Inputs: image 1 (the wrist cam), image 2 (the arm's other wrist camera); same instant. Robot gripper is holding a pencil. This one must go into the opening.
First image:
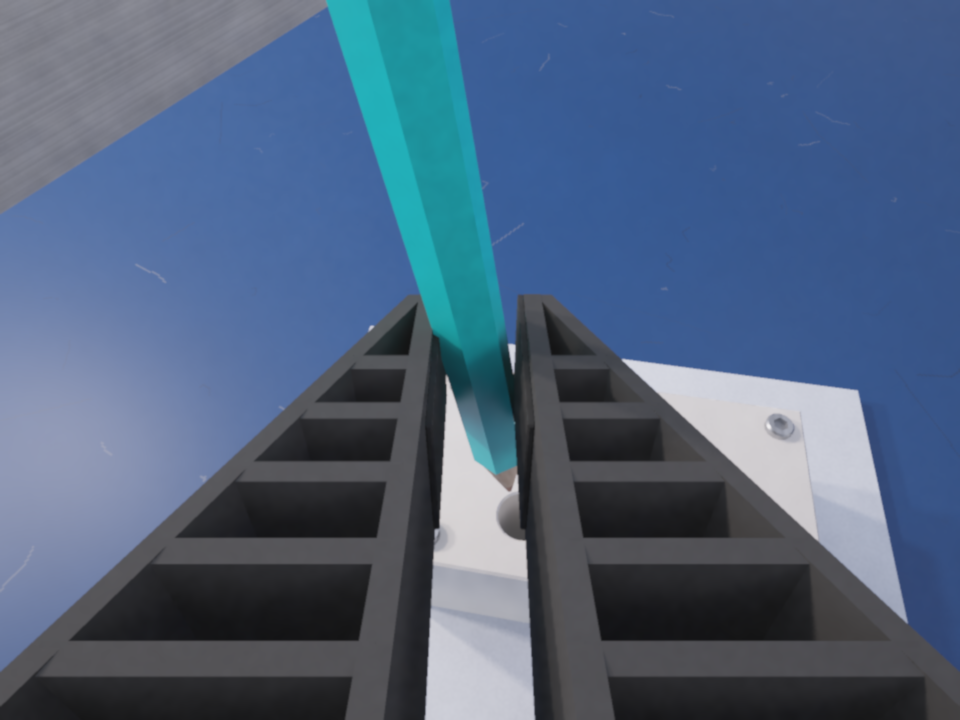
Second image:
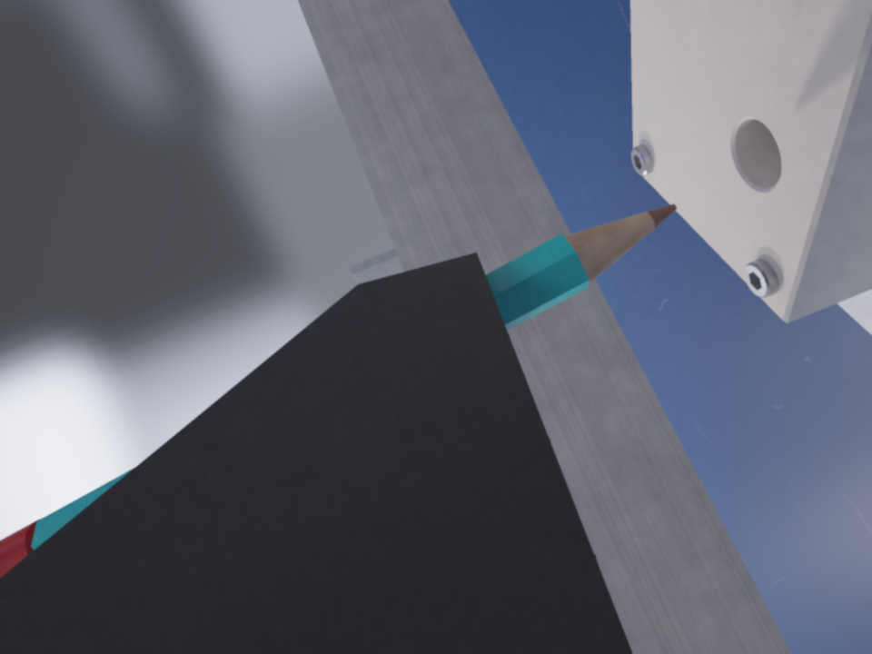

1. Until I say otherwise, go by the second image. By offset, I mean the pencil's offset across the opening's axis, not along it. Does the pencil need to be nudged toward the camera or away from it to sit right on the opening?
Toward it

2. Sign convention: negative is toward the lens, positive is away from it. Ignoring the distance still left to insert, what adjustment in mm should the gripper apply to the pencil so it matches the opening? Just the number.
-1.9

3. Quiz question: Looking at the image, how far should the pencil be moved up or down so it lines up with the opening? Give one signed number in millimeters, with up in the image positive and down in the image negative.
+2.3 mm

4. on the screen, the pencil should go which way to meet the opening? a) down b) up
b

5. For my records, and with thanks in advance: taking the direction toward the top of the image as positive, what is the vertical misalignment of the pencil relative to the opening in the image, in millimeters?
-2.3 mm

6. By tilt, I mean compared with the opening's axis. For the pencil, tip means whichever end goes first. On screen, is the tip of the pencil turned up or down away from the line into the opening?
up

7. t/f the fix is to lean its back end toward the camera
true
